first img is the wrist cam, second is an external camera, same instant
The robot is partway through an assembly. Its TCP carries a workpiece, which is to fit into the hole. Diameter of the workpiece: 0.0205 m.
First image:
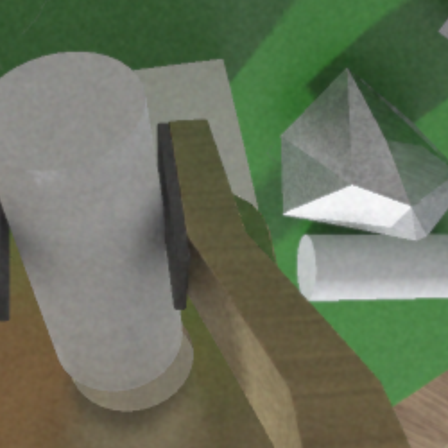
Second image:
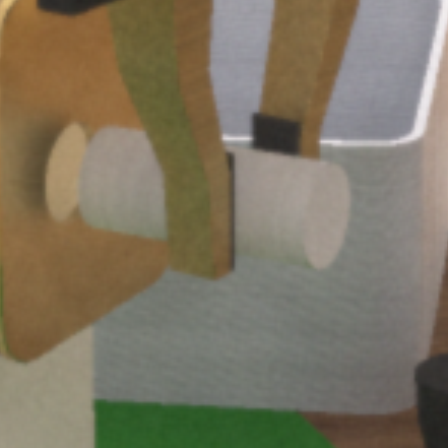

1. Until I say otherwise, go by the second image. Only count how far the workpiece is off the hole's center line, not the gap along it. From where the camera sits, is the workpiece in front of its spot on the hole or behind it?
behind
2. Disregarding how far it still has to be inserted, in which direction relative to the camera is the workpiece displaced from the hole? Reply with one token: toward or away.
away
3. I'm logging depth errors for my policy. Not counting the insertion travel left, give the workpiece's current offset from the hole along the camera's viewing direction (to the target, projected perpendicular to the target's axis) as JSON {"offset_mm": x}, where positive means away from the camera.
{"offset_mm": 1.2}
